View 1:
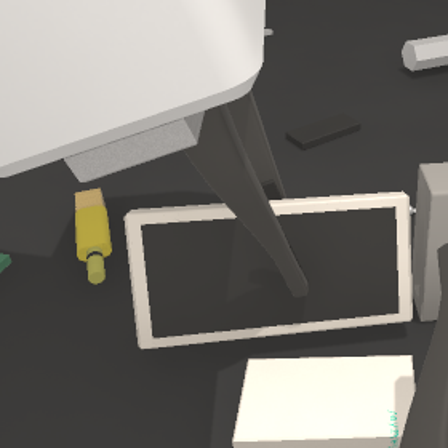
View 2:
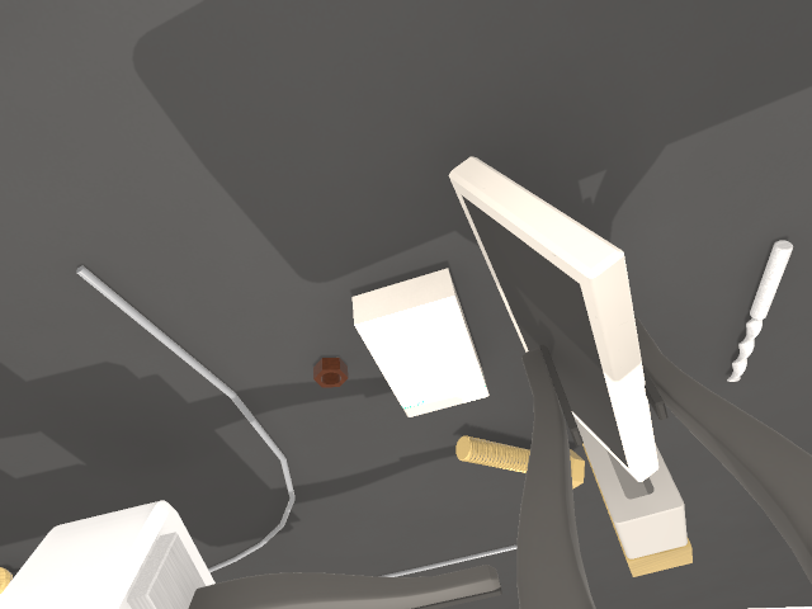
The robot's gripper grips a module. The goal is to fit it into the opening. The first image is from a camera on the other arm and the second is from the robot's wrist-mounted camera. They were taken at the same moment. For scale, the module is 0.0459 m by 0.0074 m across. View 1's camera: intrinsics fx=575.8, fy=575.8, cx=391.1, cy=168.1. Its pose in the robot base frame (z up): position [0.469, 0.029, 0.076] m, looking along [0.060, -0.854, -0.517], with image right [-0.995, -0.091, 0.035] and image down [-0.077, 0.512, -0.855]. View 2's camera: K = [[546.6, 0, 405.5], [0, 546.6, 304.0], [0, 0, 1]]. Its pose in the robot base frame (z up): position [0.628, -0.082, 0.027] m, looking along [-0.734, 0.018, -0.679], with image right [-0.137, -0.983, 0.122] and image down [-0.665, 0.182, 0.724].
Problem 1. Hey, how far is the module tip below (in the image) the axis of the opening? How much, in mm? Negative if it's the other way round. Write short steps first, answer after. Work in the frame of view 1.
Tip at [409, 256], opening at [419, 245]
Gap along the axis ≈ 4.6 mm
Pushed straight in, it lands at [422, 255]
Its miss has a component of 9.8 px down in the image
Scale that way ≈ 2.82 px/mm
Offset = 9.8 / 2.82 = 3.5 mm
So: 3.5

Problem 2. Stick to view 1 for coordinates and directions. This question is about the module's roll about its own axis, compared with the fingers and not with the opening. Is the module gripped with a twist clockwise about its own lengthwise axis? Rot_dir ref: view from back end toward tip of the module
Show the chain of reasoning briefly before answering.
Across its tip, its midline runs from [407, 195] to [411, 314]
Square in the fingers, that would run from [413, 205] to [406, 301]
So it's rolled about 22° counterclockwise
So: no

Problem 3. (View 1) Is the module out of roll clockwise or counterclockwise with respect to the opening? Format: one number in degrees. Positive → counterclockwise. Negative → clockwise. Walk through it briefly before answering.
Across its tip, its midline runs from [407, 195] to [411, 314]
Matched to the opening, that would run from [413, 205] to [406, 301]
So it's rolled about 22° counterclockwise
So: 22

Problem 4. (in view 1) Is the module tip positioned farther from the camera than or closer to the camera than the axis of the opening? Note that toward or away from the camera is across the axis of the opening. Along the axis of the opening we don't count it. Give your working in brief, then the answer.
View 1: tip at [409, 256], opening at [419, 245]
View 2: tip at [593, 420], opening at [610, 424]
Let g be the gap along the axis, d the offset away from view 1's camera, and s the offset downward in view 1
s ≈ 3.5 mm
In view 1 it looks 3.9 mm out along the axis: 0.98 g + 0.2 d = 3.9
In view 2 it looks -4.6 mm across the axis (right is positive): 0.68 d - 0.73 s = -4.6
Solving: g = 4.6 mm, d = -3.0 mm
So: closer

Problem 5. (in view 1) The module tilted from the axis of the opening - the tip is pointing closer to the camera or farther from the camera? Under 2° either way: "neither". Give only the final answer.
neither
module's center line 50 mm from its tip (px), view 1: [265, 268]
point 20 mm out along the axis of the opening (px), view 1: [364, 250]
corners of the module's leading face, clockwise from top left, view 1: [406, 194], [409, 197], [412, 317], [409, 311]
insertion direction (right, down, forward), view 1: [0.98, -0.06, 0.16]
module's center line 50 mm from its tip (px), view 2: [563, 329]
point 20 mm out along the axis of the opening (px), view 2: [601, 393]
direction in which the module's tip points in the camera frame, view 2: [0.39, 0.59, 0.70]
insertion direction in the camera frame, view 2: [0.39, 0.59, 0.70]
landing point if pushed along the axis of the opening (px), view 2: [595, 426]

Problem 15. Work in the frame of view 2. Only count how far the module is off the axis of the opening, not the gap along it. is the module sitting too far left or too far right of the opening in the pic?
too far left

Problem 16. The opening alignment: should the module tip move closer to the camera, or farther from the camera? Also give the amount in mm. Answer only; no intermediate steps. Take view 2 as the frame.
closer, 0.3 mm
